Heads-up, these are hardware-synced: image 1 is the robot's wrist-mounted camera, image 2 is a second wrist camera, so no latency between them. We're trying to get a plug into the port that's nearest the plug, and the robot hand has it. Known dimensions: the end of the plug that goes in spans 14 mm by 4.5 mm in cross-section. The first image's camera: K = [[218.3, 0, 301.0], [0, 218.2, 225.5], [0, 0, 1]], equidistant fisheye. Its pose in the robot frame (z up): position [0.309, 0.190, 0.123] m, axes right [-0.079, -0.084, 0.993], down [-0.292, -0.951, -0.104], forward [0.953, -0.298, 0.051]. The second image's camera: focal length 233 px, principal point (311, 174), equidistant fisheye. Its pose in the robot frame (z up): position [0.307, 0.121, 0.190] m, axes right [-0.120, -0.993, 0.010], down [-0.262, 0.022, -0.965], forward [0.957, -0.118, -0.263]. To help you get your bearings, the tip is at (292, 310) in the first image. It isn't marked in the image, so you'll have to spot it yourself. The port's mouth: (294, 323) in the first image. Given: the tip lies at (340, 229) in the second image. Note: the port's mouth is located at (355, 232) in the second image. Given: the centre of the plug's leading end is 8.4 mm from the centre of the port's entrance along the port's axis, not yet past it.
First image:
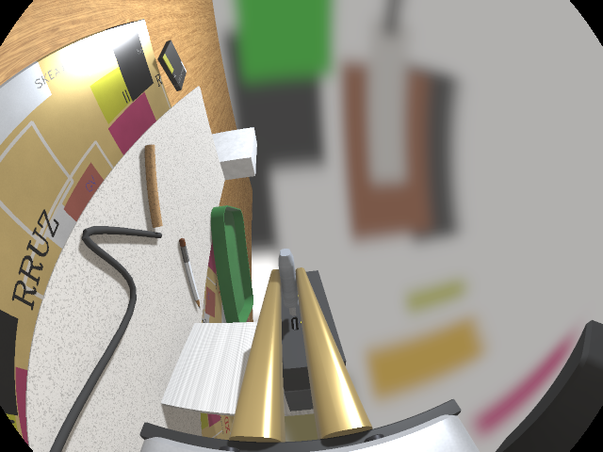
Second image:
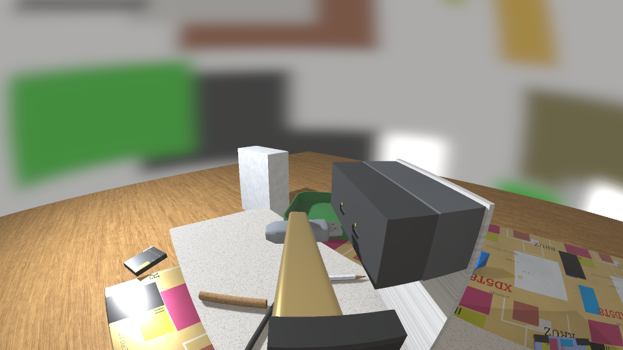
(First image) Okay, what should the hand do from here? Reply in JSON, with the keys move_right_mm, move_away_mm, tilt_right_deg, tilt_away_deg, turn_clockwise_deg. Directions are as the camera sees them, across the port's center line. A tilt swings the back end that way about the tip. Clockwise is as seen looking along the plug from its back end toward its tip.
{"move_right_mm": 0.0, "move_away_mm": -5.9, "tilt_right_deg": 0, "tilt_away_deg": 0, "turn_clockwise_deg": 0}
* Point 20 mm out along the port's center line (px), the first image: (291, 302)
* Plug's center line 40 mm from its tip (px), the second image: (277, 232)
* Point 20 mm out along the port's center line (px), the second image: (324, 234)
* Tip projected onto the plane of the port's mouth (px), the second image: (352, 228)
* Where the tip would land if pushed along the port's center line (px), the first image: (293, 318)
